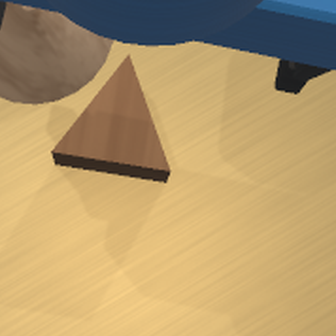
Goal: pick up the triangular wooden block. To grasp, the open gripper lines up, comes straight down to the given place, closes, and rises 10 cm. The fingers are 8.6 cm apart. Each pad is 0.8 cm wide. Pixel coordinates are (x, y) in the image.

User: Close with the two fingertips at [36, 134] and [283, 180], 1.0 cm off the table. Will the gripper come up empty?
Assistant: No.
